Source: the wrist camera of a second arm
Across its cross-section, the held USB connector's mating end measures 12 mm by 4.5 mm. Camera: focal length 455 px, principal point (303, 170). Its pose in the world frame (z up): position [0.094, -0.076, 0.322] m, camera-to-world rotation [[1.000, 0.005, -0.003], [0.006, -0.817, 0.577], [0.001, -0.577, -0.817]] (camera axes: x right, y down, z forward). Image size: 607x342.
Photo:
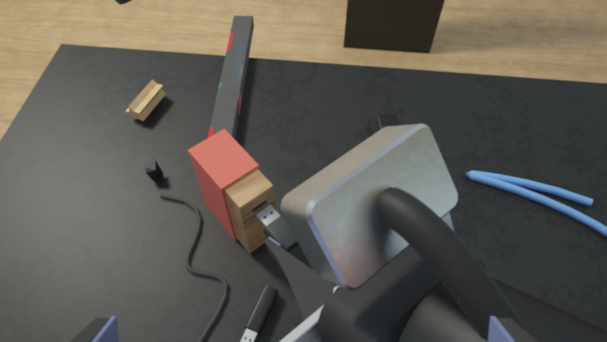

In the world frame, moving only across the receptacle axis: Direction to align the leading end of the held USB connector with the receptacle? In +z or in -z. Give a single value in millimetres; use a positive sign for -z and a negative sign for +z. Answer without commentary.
-0.1
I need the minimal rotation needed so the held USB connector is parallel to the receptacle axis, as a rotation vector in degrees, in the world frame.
[0, 0, 0]
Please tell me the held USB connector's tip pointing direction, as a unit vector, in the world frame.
[-0.64, 0.77, 0.00]
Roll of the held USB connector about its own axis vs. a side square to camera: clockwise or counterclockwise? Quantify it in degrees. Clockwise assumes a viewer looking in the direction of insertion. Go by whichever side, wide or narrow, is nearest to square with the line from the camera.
clockwise, 16°
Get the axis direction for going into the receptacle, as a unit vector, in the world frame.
[-0.64, 0.77, 0.00]
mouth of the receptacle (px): (259, 206)
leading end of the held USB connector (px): (263, 211)
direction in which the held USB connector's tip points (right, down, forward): [-0.64, -0.63, 0.44]
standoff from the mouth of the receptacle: 4.4 mm
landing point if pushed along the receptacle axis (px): (259, 206)
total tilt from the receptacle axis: 0°
